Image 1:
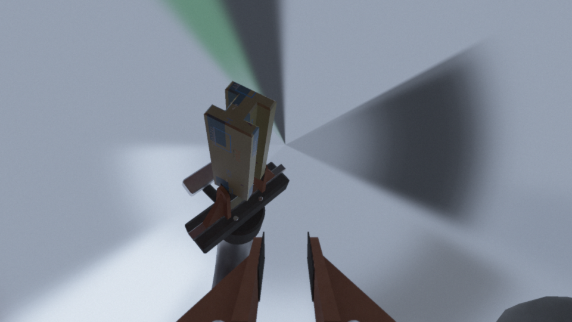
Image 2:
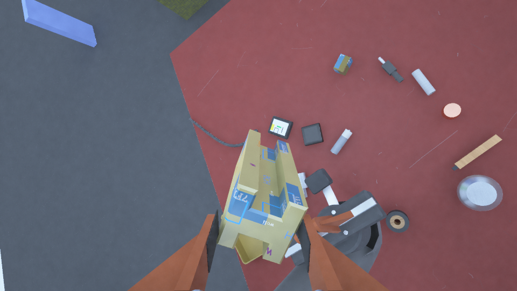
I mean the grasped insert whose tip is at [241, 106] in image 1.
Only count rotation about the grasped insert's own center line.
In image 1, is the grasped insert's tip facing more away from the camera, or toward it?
toward

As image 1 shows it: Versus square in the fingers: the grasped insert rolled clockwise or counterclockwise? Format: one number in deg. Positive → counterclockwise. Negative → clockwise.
21

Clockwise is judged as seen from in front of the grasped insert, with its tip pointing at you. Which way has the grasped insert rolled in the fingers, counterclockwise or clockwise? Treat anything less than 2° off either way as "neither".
counterclockwise
